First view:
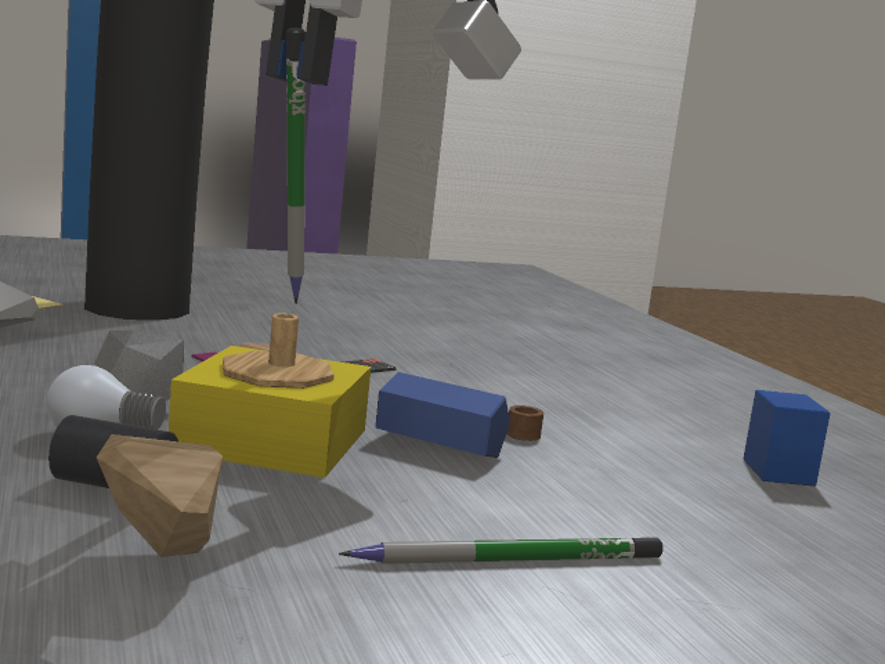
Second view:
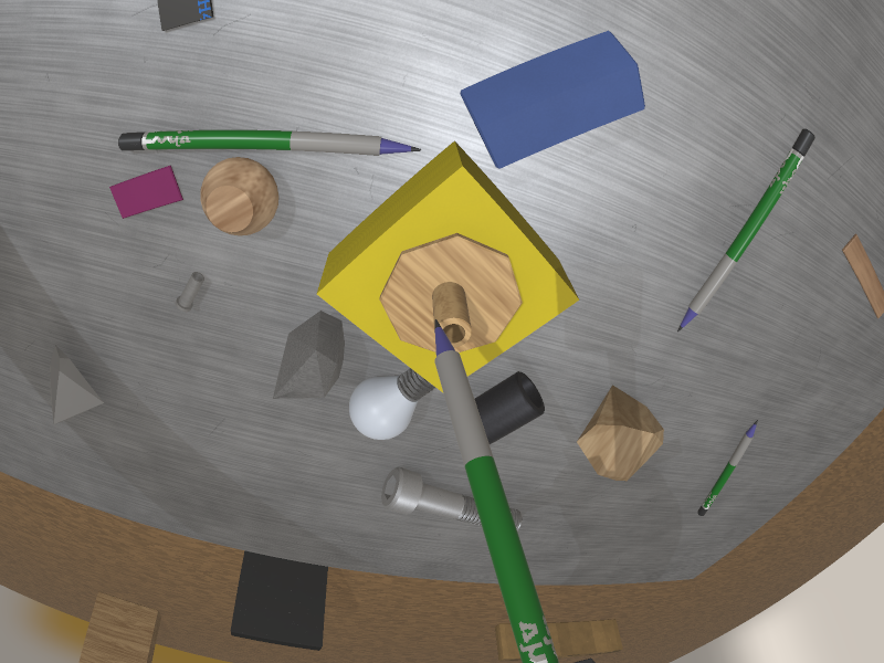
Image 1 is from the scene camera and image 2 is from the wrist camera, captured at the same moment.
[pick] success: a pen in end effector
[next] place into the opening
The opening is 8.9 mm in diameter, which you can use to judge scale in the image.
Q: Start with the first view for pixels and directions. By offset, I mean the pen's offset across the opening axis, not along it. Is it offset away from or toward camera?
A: Away

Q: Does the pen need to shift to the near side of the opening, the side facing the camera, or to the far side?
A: near

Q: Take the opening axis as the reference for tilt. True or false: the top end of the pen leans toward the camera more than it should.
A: True

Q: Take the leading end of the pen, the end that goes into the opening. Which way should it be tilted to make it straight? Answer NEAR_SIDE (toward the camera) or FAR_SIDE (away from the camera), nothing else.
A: NEAR_SIDE

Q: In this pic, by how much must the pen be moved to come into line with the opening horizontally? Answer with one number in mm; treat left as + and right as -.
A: +5 mm

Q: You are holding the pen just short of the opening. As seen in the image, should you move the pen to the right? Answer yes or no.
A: No

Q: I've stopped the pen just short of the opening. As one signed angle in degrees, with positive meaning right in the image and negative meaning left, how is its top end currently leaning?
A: -4.3°

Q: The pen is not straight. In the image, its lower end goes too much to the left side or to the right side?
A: right
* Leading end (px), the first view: x=296, y=304
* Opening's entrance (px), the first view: x=285, y=316
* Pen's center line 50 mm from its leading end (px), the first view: x=296, y=213
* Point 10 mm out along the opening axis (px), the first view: x=287, y=296
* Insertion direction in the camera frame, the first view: [-0.11, 0.97, 0.21]
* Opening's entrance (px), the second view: x=453, y=333
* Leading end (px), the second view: x=435, y=320
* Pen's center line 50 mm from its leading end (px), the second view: x=474, y=448
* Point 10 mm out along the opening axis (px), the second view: x=455, y=351
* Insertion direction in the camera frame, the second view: [-0.05, -0.61, 0.79]
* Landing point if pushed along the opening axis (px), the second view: x=435, y=312
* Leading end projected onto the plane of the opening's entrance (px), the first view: x=295, y=312
